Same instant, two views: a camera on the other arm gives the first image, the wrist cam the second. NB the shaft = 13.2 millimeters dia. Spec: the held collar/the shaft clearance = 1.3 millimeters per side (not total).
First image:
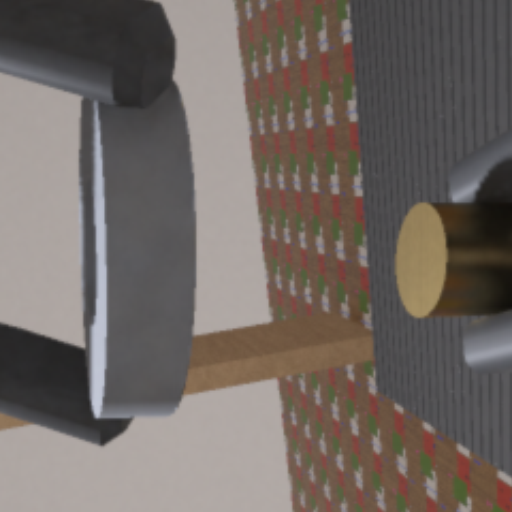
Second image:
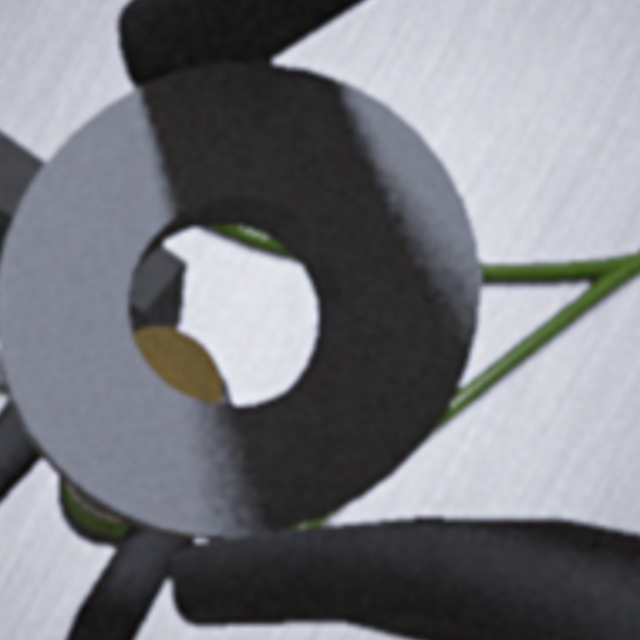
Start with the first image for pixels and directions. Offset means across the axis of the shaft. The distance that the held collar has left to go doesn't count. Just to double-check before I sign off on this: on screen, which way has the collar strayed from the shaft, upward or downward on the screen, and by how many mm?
Upward, 1.2 mm

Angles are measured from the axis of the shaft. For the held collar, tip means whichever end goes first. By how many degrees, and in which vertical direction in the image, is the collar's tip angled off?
2° down

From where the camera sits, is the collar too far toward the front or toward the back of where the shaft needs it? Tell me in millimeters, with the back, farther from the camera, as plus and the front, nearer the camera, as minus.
+2.4 mm

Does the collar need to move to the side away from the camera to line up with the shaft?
No

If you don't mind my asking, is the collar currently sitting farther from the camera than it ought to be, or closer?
farther
